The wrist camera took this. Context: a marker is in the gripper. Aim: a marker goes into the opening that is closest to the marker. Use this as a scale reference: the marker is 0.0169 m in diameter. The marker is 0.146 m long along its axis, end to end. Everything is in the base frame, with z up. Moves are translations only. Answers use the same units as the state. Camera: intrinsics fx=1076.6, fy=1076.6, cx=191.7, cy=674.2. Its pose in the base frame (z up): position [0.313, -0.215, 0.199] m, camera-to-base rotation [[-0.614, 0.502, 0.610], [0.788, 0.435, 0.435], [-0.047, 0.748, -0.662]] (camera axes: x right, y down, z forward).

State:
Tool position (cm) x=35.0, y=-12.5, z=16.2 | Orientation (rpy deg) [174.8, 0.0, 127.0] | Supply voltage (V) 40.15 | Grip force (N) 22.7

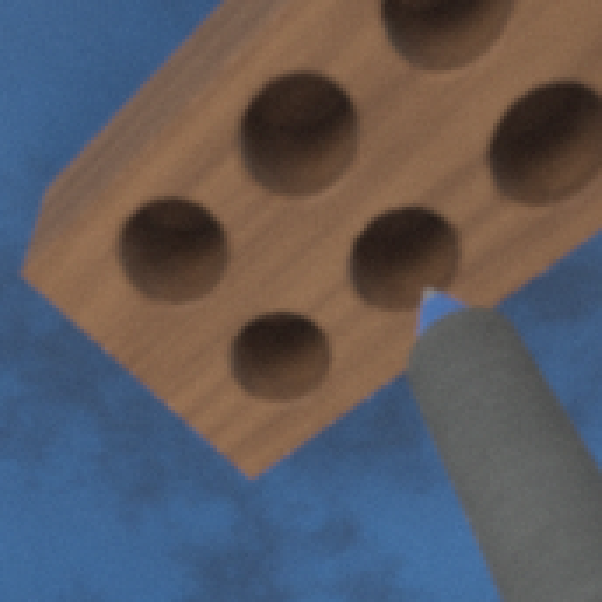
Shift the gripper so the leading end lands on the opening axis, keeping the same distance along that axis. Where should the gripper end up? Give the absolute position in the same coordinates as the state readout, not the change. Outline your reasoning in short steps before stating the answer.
Now at x=35.0, y=-12.5, z=16.2
Move by x=0.1, y=-0.3, z=0.0
x: 35.0 + 0.1 = 35.1
y: -12.5 - 0.3 = -12.8
z: 16.2 + 0.0 = 16.2
So: x=35.1, y=-12.8, z=16.2
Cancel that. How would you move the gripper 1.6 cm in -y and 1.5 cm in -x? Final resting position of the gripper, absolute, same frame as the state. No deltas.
x=33.5, y=-14.1, z=16.2
